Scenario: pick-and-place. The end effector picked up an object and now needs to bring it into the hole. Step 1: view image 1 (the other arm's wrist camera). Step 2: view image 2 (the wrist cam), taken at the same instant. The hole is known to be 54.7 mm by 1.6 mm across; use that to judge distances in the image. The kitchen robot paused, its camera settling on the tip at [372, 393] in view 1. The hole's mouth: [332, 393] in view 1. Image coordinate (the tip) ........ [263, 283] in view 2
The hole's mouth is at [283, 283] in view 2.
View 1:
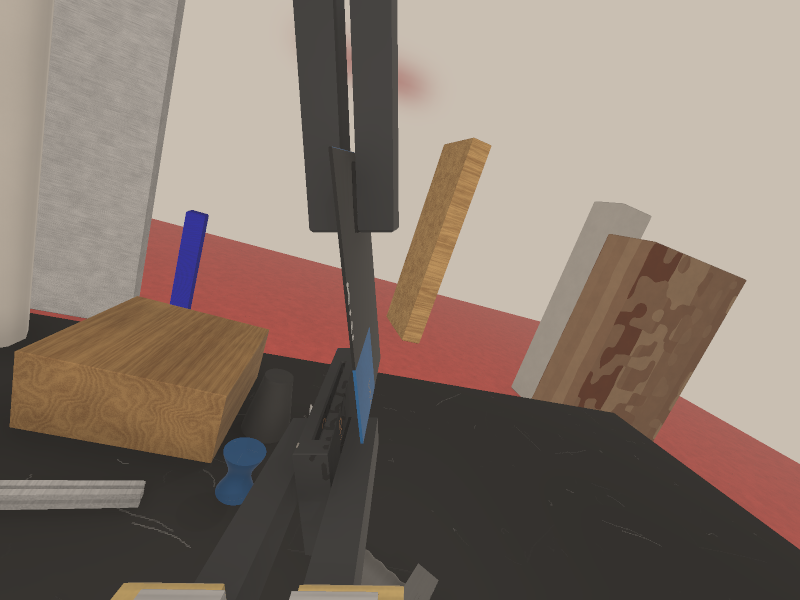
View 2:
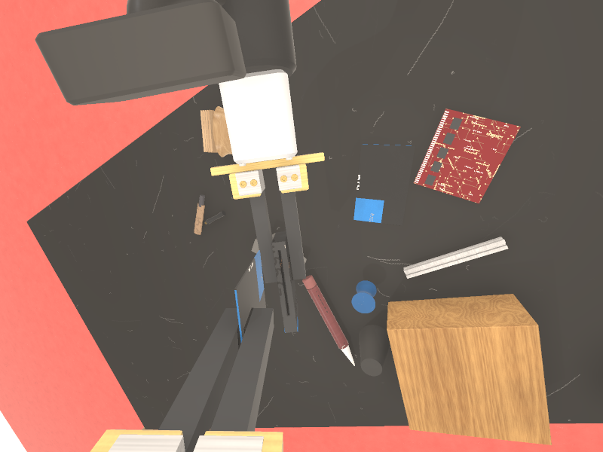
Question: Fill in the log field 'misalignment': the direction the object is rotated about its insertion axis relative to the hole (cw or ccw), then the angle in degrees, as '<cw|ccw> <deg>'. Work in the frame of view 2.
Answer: cw 2
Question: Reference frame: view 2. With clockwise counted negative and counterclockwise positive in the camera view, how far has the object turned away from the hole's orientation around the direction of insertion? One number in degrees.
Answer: -2°
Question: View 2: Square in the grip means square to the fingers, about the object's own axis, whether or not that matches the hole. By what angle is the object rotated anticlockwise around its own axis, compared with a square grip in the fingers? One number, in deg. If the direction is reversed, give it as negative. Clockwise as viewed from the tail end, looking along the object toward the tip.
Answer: +5
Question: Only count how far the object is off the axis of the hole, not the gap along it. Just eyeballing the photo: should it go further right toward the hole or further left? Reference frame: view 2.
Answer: It should go further right.
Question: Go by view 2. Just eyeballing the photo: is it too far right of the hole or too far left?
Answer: It's too far left.
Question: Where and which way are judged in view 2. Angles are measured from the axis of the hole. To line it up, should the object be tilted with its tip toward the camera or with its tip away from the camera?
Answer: Tilt it 4° with its tip toward the camera.
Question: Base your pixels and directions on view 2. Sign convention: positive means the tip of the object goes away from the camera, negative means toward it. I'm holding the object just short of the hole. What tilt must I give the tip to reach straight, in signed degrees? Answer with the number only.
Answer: -4
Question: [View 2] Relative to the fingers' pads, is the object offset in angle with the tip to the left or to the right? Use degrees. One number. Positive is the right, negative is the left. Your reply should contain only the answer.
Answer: -2
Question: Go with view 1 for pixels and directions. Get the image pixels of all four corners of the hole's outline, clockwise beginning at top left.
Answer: [341, 362], [345, 362], [319, 437], [314, 437]
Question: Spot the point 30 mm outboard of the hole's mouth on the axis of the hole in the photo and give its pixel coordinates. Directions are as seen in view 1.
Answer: [326, 322]
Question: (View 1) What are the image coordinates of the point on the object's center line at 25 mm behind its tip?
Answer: [367, 334]
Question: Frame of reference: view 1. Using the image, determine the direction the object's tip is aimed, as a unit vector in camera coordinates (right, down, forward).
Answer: [0.05, 0.94, 0.35]
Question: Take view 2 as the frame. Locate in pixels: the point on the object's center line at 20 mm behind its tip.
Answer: [259, 292]
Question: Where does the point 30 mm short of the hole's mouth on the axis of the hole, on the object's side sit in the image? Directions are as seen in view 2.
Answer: [281, 300]
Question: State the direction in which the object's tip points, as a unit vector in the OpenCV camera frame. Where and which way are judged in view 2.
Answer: [-0.01, -0.12, 0.99]
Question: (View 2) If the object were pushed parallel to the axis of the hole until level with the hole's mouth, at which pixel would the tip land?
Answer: [263, 282]
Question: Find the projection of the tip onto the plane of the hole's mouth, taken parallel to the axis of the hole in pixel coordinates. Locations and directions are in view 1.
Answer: [372, 396]
